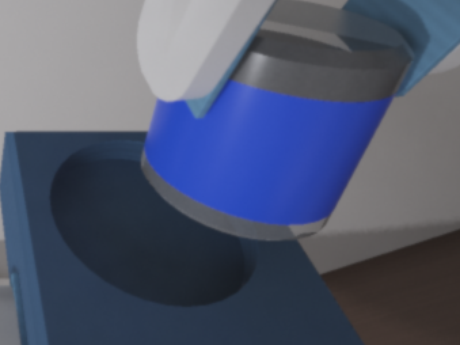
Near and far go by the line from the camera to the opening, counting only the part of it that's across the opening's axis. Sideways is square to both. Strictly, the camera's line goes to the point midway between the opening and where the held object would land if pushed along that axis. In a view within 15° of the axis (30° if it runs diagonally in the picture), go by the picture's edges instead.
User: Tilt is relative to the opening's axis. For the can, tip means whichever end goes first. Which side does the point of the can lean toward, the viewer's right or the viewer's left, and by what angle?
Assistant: The viewer's right, 7°

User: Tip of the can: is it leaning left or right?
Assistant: Right.

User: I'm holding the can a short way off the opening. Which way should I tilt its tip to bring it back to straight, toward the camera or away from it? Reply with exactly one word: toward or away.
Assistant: away

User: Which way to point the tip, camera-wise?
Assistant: Away from the camera.

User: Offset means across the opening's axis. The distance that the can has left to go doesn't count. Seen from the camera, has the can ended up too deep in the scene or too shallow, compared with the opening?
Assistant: Too deep

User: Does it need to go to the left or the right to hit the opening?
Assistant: left

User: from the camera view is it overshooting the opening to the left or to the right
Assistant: to the right

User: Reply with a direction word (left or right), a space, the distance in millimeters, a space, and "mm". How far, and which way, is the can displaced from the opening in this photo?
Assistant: right 10.3 mm
